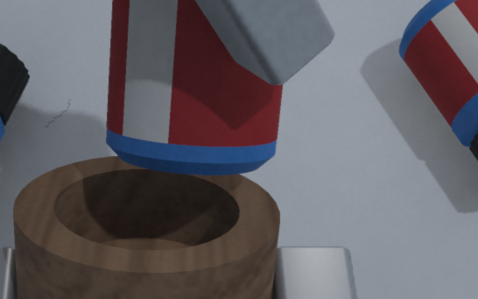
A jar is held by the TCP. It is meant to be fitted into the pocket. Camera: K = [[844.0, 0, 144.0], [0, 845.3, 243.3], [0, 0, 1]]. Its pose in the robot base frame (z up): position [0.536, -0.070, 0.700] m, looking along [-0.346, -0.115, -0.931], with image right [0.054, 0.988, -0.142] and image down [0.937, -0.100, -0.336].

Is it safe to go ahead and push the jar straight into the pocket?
No. Tilt the jar's back end 12 deg to the near side, pivoting on its leading end. Shift the jar 5.7 mm left and 3.4 mm to the near side. Then slide it straight in.
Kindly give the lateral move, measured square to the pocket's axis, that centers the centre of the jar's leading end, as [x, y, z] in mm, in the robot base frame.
[2.0, -5.6, 3.1]
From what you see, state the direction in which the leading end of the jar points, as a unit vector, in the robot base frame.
[0.79, -0.19, -0.58]
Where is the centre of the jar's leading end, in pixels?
(189, 160)
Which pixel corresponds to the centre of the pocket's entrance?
(147, 205)
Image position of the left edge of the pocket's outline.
(55, 201)
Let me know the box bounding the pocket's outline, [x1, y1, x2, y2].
[54, 169, 239, 250]
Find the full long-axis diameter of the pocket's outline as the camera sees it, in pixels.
185 px
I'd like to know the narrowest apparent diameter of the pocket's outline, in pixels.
81 px
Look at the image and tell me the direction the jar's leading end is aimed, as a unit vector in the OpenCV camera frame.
[-0.06, 0.96, 0.29]
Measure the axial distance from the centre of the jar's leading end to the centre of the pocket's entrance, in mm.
5.9 mm
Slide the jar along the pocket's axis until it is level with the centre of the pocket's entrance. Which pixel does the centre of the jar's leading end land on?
(187, 197)
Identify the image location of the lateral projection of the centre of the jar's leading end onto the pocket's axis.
(148, 167)
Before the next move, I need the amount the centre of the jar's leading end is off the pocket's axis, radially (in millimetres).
6.7 mm
